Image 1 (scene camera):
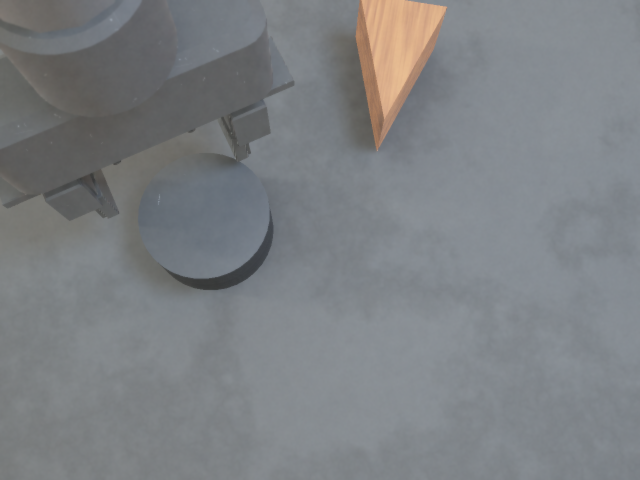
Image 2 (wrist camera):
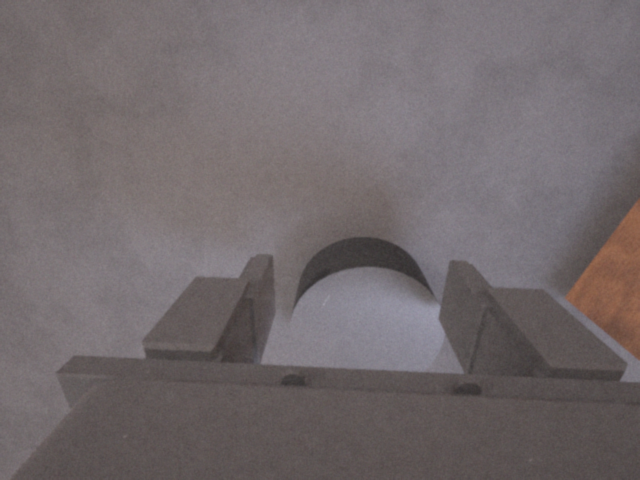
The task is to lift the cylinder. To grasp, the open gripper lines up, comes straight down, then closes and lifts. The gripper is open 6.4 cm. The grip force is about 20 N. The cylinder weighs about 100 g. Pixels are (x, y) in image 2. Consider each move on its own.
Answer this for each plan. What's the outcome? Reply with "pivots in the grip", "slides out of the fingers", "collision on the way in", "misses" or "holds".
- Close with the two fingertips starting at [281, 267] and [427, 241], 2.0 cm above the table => slides out of the fingers
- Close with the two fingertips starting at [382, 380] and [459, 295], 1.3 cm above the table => slides out of the fingers
